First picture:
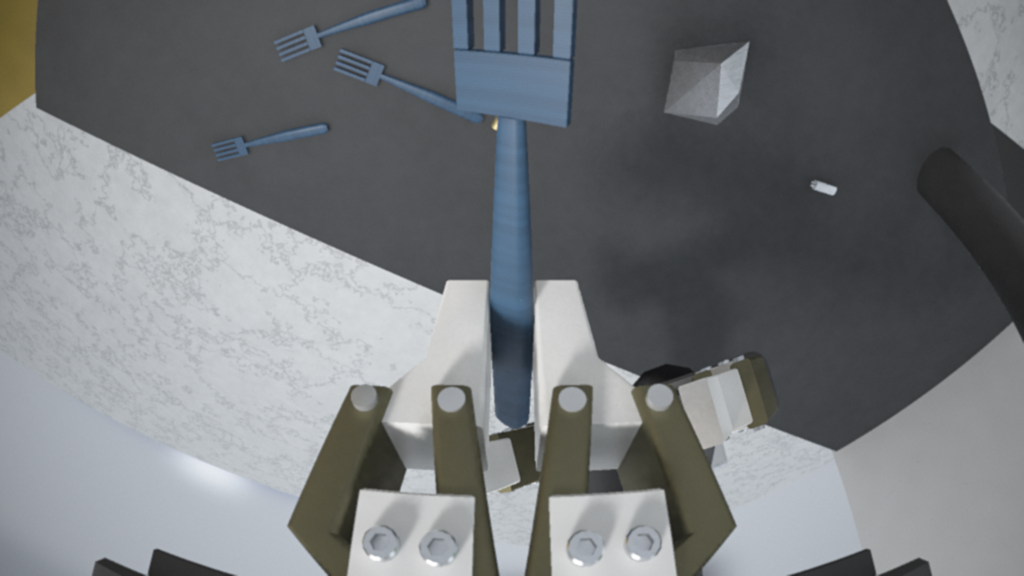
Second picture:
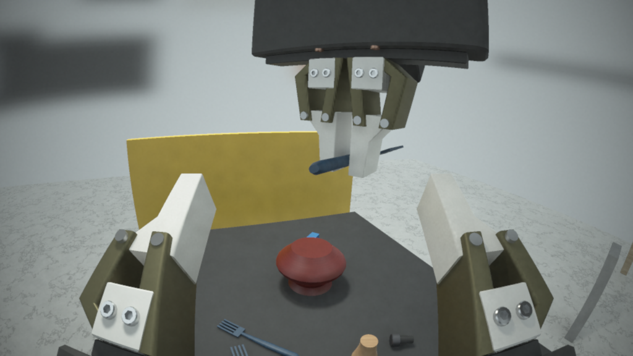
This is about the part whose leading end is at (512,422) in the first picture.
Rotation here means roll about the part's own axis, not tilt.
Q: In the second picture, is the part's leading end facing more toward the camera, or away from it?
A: toward
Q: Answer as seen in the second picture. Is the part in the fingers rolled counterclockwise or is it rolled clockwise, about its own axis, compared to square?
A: counterclockwise
